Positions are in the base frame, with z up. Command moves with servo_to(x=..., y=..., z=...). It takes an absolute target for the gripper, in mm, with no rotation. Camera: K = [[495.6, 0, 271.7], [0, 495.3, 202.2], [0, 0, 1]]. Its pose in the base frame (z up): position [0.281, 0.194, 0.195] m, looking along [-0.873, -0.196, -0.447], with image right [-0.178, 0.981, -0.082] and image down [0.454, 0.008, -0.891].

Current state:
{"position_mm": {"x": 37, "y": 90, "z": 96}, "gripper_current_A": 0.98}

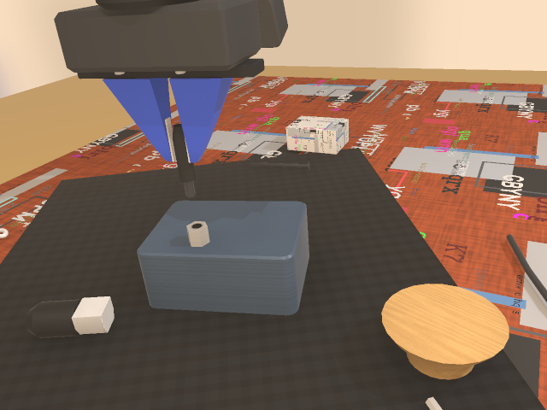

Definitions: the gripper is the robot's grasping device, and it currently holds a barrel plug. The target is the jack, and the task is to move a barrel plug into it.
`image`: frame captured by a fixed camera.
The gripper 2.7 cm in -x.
servo_to(x=10, y=90, z=96)
